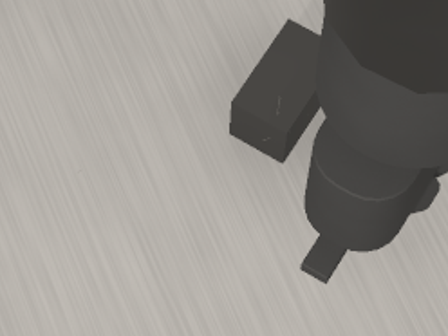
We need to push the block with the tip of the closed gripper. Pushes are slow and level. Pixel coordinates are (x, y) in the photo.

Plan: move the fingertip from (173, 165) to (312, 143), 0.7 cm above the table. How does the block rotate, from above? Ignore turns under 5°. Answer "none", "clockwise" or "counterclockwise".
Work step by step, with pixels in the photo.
In the photo, it goes mostly right.
The center of mass is at (285, 91). Projected to the push's height, it's at (284, 99).
The push's line passes below the center of mass.
Pushing right, below the center of mass, turns it counterclockwise.
Answer: counterclockwise
